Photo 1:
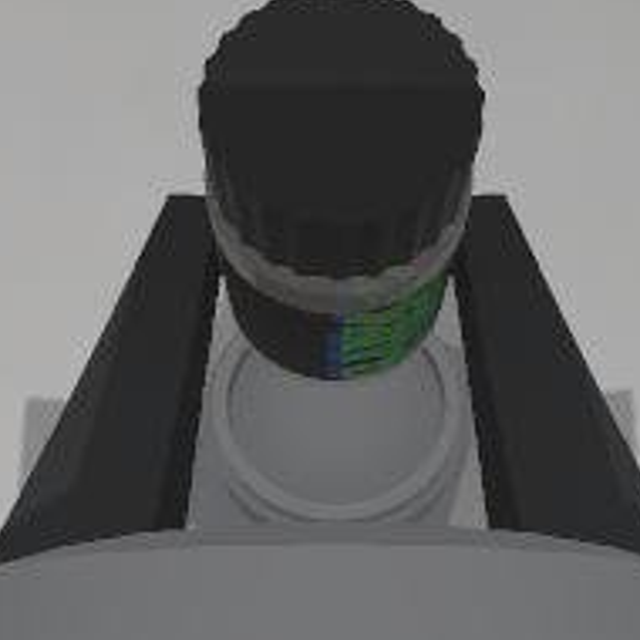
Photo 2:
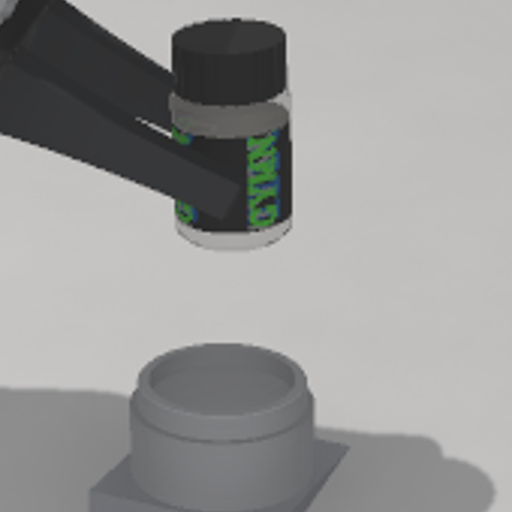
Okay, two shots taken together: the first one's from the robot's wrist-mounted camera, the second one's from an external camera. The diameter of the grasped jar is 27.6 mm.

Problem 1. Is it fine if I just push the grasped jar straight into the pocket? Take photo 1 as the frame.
Yes. It's lined up and straight, so push it straight in.
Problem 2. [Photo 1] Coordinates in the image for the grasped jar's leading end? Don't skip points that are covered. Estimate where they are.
(335, 294)
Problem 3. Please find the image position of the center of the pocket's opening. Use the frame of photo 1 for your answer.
(336, 400)
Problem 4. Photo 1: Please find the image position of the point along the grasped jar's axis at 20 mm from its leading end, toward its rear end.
(337, 229)
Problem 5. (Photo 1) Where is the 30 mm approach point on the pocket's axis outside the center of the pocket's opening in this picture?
(336, 337)
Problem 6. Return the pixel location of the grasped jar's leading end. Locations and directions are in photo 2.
(234, 232)
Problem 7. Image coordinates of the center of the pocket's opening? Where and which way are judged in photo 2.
(222, 378)
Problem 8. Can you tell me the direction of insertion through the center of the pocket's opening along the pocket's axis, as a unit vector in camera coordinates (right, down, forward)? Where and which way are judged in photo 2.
[0.01, 0.87, 0.49]
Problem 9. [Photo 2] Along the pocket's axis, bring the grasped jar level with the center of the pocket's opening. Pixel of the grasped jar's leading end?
(234, 378)
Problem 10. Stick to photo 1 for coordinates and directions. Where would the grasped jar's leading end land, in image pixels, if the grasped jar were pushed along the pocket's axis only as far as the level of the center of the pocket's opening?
(335, 383)
